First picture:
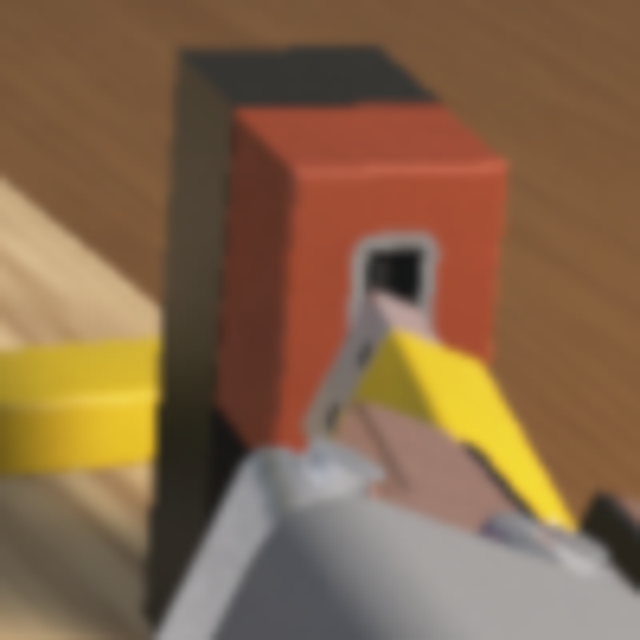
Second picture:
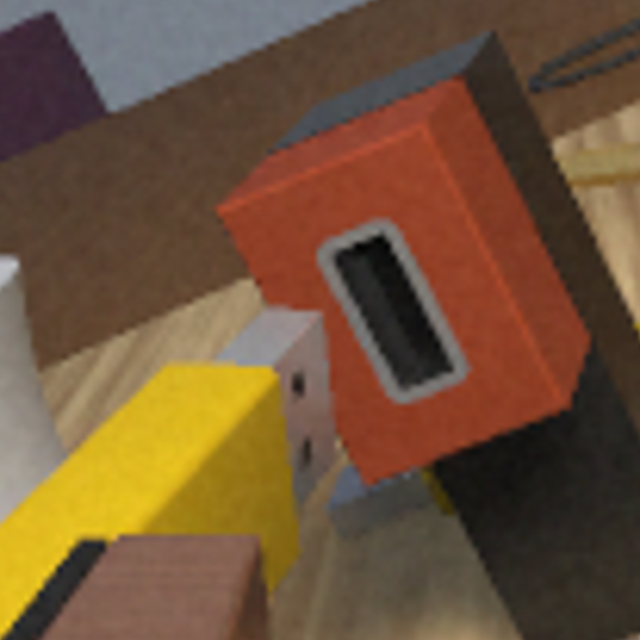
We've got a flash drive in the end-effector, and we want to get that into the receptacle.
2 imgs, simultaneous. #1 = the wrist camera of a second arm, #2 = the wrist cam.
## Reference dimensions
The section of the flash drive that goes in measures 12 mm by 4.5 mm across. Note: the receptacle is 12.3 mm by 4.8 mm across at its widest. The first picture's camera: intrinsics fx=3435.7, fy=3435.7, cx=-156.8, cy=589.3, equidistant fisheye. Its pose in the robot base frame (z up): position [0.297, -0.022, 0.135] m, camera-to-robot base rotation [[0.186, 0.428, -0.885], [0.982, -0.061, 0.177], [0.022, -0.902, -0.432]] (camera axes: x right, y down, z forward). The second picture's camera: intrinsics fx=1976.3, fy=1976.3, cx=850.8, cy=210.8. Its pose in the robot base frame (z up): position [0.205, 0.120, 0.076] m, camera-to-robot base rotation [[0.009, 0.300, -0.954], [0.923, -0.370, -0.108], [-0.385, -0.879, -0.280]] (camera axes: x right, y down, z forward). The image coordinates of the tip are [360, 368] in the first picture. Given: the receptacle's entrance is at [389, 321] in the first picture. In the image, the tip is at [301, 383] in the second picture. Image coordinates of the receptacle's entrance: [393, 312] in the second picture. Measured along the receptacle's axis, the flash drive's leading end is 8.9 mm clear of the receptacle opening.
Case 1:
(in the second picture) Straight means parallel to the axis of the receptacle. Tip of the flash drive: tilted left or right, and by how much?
Right by 7°
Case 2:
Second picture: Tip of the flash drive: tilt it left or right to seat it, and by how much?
Left by 7°
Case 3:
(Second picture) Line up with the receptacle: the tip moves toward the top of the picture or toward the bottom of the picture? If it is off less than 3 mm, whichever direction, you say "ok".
ok
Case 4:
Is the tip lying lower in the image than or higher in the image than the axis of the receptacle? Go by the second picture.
Lower
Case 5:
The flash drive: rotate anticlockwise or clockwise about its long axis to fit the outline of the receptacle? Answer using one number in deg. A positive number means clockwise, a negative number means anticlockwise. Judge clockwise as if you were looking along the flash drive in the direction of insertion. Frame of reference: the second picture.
-22
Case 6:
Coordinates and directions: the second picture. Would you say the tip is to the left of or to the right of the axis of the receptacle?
Left
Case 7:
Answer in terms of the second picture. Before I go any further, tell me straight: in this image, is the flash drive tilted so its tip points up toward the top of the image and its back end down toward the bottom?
Yes
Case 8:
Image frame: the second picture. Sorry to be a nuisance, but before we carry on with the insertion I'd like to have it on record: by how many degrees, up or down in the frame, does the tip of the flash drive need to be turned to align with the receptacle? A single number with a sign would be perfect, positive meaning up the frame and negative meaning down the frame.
-3°
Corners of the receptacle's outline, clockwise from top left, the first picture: [367, 248], [424, 246], [411, 392], [354, 395]
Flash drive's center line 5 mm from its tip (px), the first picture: [373, 393]
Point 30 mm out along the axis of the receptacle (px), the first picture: [527, 474]
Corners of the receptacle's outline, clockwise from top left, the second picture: [328, 254], [384, 231], [456, 369], [401, 391]
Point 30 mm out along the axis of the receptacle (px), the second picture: [291, 480]
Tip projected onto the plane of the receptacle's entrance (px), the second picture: [331, 339]
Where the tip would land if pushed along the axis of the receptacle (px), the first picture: [324, 325]
